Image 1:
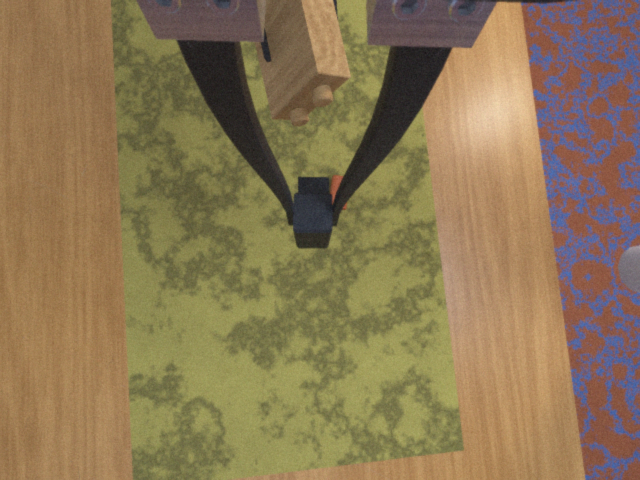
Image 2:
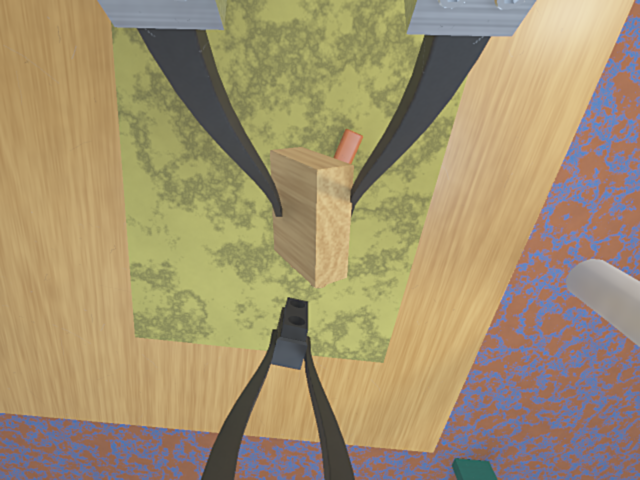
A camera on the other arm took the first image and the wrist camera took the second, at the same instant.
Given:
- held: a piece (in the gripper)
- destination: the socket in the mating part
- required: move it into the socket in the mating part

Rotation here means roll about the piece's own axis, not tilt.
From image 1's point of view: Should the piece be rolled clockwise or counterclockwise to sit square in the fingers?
Counterclockwise
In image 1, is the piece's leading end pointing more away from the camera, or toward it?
Toward
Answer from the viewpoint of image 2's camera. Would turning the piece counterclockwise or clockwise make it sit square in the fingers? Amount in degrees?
Clockwise, 32°
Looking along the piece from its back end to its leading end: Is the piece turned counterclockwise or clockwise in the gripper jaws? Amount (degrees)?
Counterclockwise, 32°
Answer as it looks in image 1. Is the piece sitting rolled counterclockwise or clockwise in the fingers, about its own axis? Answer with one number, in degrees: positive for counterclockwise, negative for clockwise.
-32
